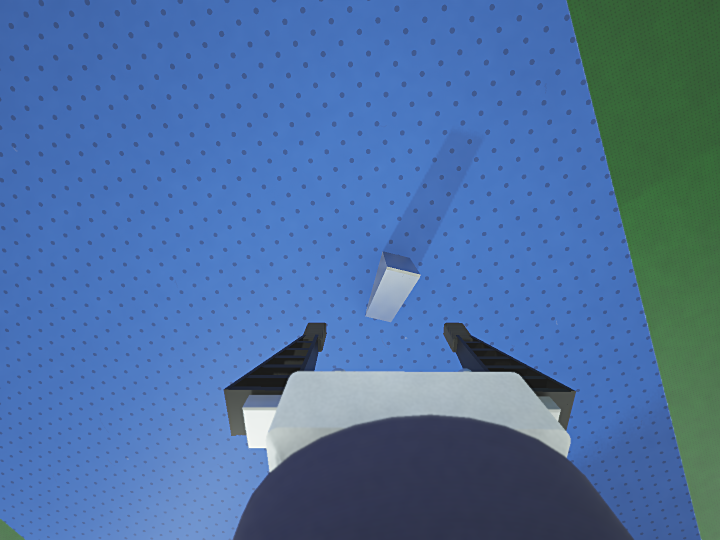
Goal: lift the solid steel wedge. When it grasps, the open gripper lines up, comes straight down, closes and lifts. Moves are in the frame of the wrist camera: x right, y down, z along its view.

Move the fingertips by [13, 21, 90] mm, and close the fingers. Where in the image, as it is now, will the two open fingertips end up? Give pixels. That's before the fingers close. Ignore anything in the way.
[356, 331] and [426, 332]

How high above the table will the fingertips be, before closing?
14 mm

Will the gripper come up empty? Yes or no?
Yes

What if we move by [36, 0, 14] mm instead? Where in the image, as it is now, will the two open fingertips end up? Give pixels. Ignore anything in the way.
[396, 323] and [502, 323]

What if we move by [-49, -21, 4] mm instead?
[230, 285] and [343, 284]

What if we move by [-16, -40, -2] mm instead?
[292, 247] and [410, 247]

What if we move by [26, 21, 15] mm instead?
[378, 361] and [483, 362]

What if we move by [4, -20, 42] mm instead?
[340, 283] and [429, 283]

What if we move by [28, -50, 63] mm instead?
[376, 240] and [456, 239]

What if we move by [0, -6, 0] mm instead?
[326, 316] and [443, 316]

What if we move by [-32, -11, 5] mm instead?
[265, 305] and [377, 305]
